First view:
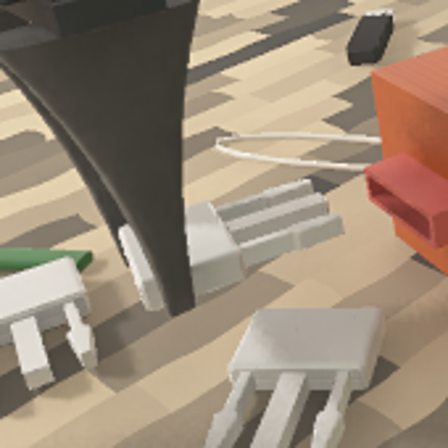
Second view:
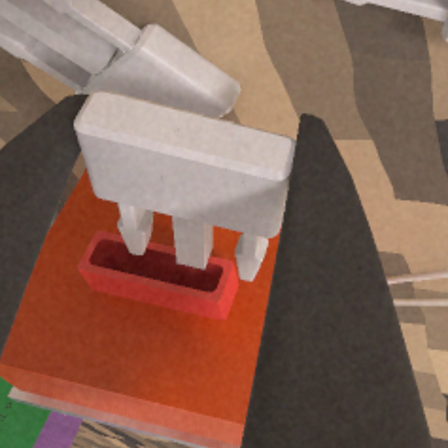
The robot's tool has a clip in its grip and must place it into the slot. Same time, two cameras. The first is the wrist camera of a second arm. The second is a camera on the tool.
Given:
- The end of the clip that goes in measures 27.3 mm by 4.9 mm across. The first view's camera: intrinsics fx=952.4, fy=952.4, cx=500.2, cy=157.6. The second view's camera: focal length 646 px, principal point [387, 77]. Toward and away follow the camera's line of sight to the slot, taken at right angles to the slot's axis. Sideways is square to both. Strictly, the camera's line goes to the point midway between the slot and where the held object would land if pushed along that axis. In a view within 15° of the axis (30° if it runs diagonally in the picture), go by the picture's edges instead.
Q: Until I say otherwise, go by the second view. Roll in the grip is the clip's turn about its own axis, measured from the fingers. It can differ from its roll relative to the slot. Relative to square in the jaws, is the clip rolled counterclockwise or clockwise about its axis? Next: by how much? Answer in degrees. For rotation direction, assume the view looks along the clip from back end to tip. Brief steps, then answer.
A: Across its tip, its midline runs from [133, 241] to [256, 270]
Square in the fingers, that would run from [131, 247] to [257, 264]
So it's rolled about 6° clockwise
Final answer: 6 degrees clockwise

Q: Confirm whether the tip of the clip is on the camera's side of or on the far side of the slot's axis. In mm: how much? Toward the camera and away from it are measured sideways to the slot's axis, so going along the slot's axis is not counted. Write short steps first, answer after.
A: The second view: tip at [195, 255], slot at [156, 265]
The first view: tip at [325, 204], slot at [398, 207]
Let g be the gap along the axis, d the offset away from the second view's camera, and s the offset to the right in the second view
s ≈ 7.5 mm
In the second view it looks -2.0 mm out along the axis: 0.45 g + 0.89 d - 0.05 s = -2.0
In the first view it looks 15.6 mm out along the axis: 0.92 g - 0.07 d + 0.38 s = 15.6
Solving: g = 13.2 mm, d = -8.5 mm
Final answer: 8.5 mm to the camera's side

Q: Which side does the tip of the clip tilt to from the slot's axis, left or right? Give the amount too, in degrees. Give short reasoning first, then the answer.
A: Tip at [195, 255]
30 mm back along its center line: [191, 182]
If it were straight, that would be at [167, 177]
The difference has a component of 20.3 px right
At about 6.56 px/mm, that's 20.3 / 6.56 = 3.1 mm
Its back end leans asin(3.1 / 30) = 6° that way, so its tip points left
Final answer: 6 degrees left

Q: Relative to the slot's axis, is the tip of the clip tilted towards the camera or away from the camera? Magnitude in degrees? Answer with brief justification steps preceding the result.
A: Tip at [195, 255]
30 mm back along its center line: [191, 182]
If it were straight, that would be at [167, 177]
The difference has a component of 12.8 px towards the camera
At about 5.21 px/mm, that's 12.8 / 5.21 = 2.5 mm
Its back end leans asin(2.5 / 30) = 5° that way, so its tip points away from the camera
Final answer: 5 degrees away

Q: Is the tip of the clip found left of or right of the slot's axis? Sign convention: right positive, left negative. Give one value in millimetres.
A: 7.5

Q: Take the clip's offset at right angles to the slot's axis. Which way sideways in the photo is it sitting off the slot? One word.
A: right

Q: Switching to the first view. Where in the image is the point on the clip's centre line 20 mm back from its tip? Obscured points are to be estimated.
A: [243, 231]

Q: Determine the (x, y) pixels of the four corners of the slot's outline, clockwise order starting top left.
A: [367, 174], [429, 219], [432, 242], [370, 196]

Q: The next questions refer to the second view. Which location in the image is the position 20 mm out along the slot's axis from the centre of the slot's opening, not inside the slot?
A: [135, 222]

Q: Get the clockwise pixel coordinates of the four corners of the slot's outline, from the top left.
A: [100, 237], [225, 266], [214, 293], [86, 263]

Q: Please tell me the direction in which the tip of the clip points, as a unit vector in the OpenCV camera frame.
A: [-0.21, 0.61, 0.76]

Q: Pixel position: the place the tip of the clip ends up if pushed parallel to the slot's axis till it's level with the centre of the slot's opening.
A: [204, 282]

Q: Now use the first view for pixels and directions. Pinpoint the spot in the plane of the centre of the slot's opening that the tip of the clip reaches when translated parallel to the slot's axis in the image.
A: [374, 185]

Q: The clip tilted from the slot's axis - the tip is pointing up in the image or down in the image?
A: Down

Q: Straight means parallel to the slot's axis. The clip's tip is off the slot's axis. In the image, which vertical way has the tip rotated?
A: Down
